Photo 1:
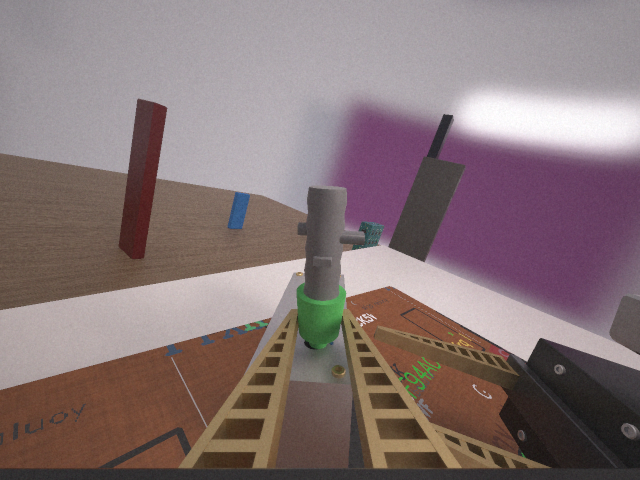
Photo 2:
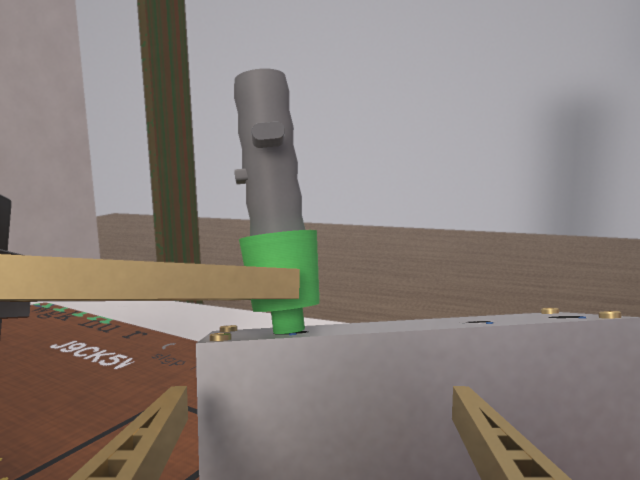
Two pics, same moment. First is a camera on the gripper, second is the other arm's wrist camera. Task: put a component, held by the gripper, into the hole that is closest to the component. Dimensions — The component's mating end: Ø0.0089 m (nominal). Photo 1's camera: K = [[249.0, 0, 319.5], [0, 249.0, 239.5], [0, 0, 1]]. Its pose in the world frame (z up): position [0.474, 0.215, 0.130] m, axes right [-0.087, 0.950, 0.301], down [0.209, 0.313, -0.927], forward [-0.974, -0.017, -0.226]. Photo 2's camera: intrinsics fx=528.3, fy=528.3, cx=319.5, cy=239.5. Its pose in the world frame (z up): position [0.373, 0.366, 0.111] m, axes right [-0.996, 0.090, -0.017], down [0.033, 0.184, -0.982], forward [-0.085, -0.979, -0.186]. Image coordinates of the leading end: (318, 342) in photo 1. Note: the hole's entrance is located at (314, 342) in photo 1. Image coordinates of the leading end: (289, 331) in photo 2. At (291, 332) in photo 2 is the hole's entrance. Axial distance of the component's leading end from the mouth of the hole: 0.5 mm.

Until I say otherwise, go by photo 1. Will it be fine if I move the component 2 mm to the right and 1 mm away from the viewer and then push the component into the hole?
Not yet. That move goes the wrong way. Swing the component's rear end 4° away from the viewer, pivoting on its leading end. Move the component 2 mm to the left and 1 mm away from the viewer. Then slide it straight in.
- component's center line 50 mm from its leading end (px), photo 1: (324, 241)
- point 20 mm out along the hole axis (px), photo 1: (315, 303)
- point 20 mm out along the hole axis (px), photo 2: (288, 261)
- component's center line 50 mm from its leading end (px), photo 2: (268, 154)
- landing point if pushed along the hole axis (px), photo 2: (289, 333)
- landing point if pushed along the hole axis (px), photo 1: (318, 343)
